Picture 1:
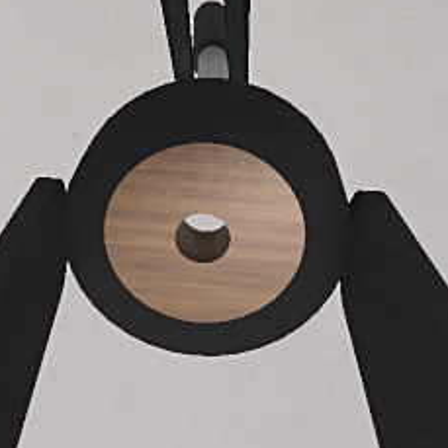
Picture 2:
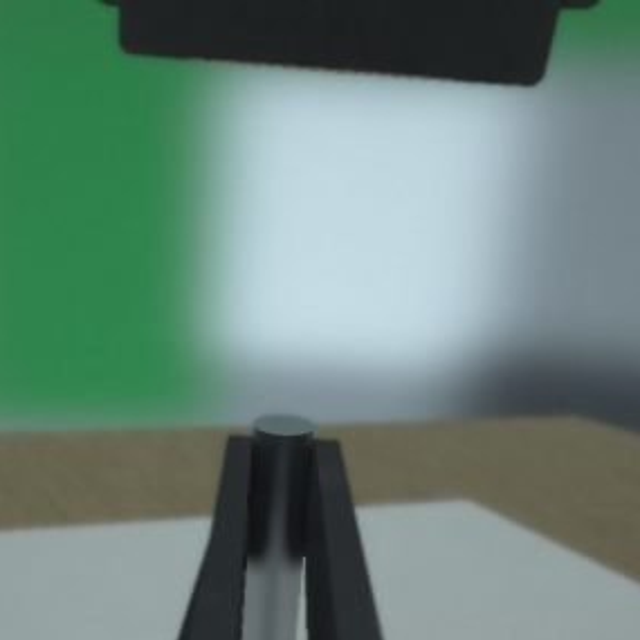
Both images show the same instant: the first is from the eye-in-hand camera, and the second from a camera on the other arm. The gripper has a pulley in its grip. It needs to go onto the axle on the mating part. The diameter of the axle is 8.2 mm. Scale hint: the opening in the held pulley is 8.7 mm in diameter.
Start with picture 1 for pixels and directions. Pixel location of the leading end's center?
(206, 208)

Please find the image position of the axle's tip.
(214, 127)

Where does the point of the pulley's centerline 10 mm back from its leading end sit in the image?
(203, 233)

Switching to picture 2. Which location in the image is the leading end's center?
(326, 70)

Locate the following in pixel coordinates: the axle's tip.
(284, 424)

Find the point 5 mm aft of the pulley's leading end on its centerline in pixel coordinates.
(332, 17)

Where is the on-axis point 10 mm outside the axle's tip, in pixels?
(289, 348)

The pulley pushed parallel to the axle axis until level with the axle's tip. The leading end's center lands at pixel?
(298, 423)

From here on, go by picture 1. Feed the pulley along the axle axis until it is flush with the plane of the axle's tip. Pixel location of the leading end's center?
(206, 130)

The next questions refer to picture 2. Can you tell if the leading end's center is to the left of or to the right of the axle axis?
Right

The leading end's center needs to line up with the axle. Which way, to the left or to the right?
Left

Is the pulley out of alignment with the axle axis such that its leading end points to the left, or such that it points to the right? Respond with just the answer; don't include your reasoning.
Left

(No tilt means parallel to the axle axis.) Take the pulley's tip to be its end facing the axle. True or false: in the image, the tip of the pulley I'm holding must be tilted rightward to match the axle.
True

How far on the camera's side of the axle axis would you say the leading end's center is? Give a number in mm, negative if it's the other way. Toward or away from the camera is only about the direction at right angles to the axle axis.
-0.6

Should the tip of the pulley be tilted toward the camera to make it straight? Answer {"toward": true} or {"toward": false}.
{"toward": true}

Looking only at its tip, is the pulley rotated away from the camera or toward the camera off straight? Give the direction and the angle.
Away from the camera, 2°
